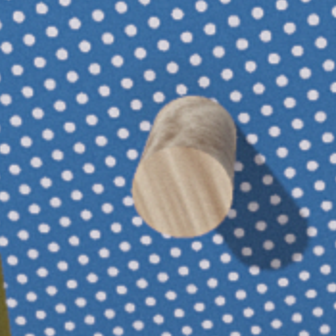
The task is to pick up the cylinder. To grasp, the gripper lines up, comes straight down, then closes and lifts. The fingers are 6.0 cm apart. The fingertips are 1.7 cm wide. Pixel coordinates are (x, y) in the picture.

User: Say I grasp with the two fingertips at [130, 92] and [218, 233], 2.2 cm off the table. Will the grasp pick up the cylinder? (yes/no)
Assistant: yes
